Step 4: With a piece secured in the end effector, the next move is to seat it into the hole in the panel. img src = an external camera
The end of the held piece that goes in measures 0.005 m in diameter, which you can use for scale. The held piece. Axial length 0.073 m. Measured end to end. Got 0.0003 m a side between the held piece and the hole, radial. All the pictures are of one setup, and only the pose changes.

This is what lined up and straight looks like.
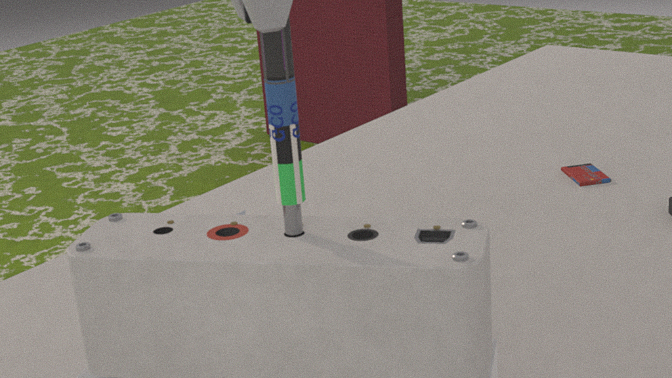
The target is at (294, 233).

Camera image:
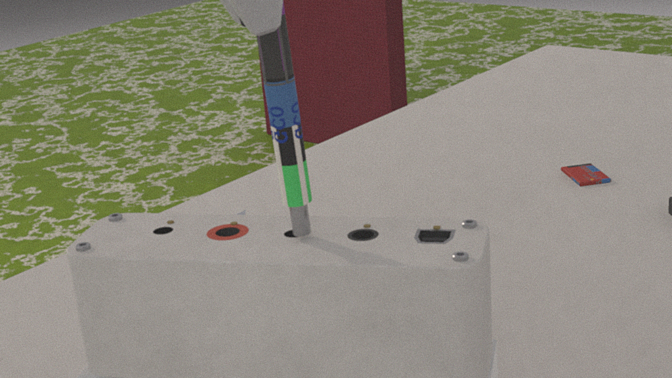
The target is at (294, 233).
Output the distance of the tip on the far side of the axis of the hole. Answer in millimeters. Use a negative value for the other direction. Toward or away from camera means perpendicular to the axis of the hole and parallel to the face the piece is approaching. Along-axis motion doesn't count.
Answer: -3
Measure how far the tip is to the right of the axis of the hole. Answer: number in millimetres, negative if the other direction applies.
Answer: 2
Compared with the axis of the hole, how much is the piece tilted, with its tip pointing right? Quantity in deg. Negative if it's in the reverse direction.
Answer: 3
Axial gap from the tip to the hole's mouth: 1 mm

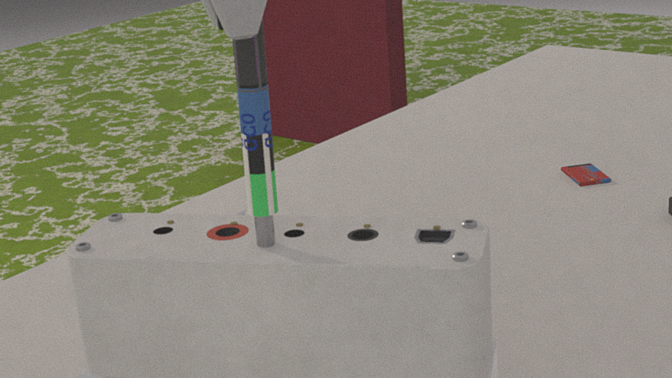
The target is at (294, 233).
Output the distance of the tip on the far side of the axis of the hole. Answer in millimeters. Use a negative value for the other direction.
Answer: -6
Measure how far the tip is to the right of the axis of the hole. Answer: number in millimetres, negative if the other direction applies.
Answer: -8
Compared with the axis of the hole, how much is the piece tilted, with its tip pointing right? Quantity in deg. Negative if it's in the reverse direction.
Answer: -1
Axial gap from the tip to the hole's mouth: 0 mm

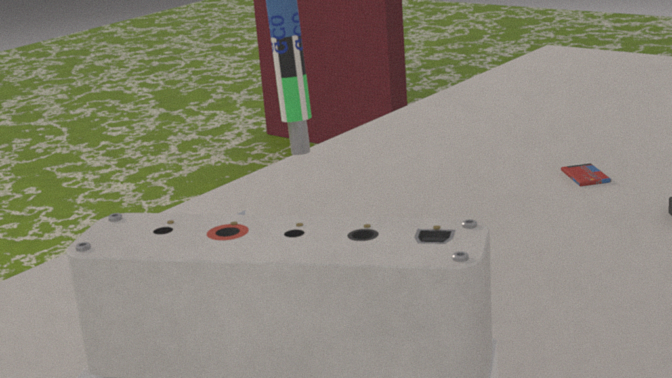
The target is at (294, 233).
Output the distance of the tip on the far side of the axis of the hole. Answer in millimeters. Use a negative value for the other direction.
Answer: 1
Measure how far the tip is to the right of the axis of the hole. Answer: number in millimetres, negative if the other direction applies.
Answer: 4
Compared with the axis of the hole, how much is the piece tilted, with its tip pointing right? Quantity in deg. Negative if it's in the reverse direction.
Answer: 2
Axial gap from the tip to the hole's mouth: 22 mm

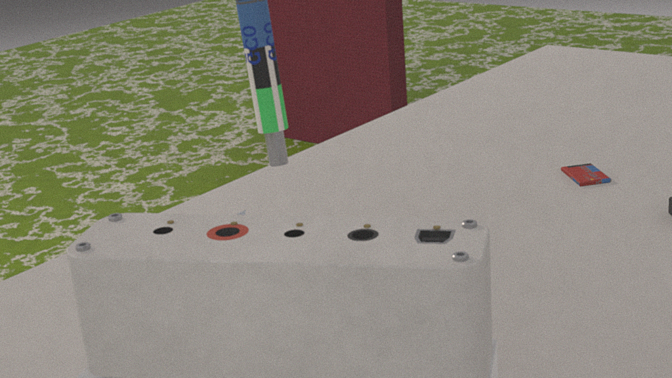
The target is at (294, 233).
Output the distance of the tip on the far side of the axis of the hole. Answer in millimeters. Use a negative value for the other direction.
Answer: -3
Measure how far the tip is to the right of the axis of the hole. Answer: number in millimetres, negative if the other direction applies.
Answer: -2
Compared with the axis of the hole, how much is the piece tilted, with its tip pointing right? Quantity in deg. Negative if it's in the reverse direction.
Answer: 4
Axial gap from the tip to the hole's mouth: 21 mm
